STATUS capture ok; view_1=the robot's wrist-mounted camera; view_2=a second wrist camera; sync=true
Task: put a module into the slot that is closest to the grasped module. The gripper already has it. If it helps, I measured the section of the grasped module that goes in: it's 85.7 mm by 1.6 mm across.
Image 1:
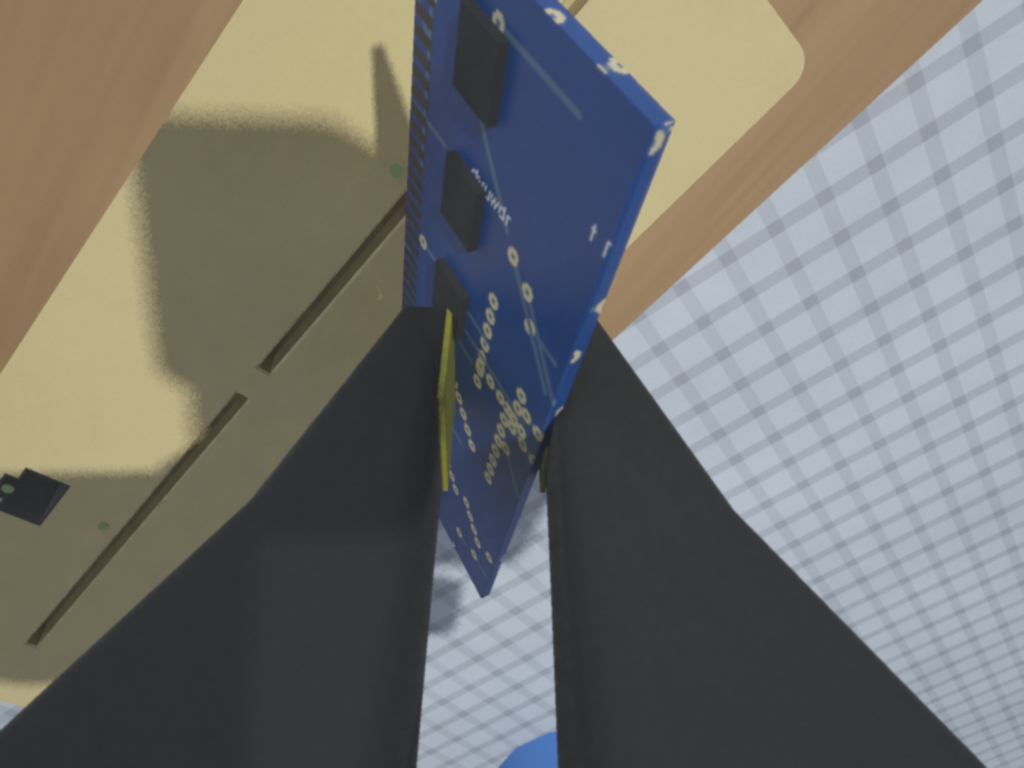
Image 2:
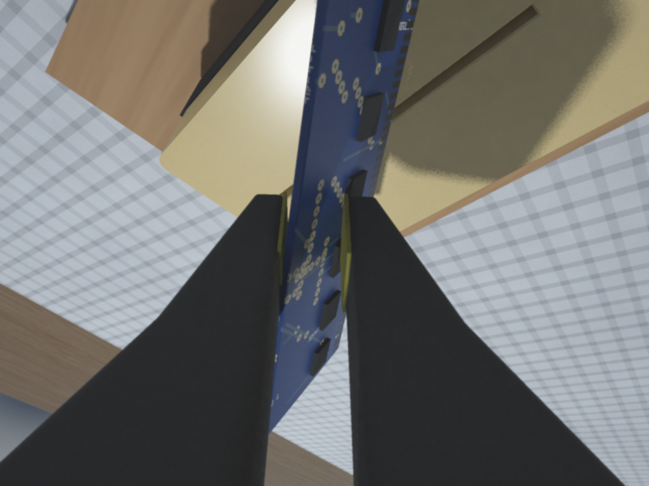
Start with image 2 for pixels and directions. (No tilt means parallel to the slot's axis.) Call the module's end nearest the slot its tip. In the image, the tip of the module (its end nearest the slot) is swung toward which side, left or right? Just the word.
right

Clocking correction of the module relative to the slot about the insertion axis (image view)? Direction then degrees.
CW 40.8 deg

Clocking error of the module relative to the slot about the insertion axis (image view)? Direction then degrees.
CCW 40.8 deg

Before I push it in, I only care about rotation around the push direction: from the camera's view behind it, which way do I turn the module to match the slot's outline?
Clockwise

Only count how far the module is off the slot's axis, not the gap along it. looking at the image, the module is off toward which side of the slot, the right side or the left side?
the right side

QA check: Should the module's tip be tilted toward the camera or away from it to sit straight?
The tip should be tilted 22.4° toward the camera.

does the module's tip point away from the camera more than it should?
yes
